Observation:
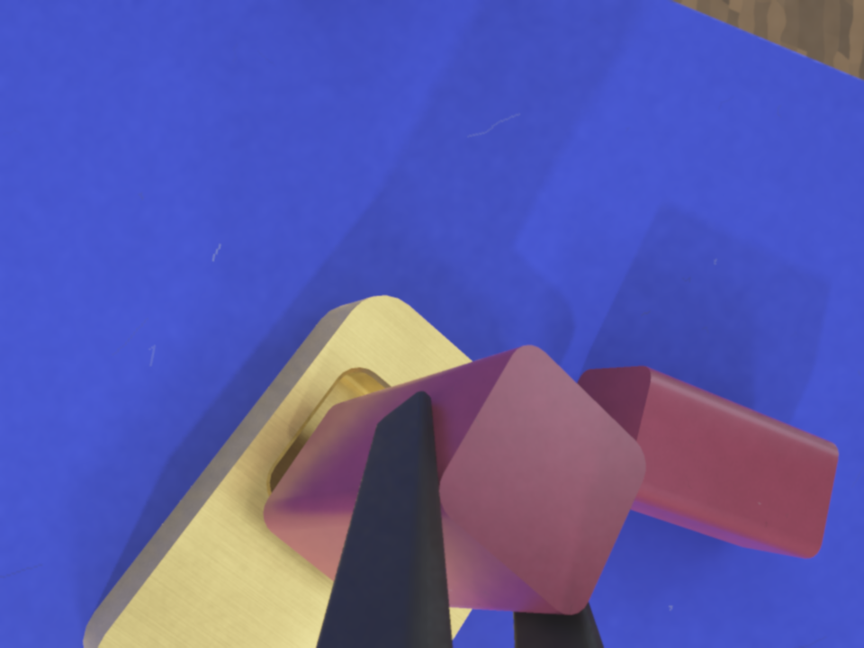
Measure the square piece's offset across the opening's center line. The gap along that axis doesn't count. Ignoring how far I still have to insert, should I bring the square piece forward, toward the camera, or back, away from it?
I should bring it back.
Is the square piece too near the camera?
Yes
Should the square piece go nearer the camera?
No
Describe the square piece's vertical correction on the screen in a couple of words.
Move it up
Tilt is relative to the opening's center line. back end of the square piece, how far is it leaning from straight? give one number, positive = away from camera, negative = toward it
+6°
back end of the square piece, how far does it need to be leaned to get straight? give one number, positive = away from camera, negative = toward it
-6°
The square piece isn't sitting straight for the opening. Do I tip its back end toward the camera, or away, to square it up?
Toward
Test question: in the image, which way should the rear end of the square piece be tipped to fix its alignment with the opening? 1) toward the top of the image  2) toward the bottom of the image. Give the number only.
2
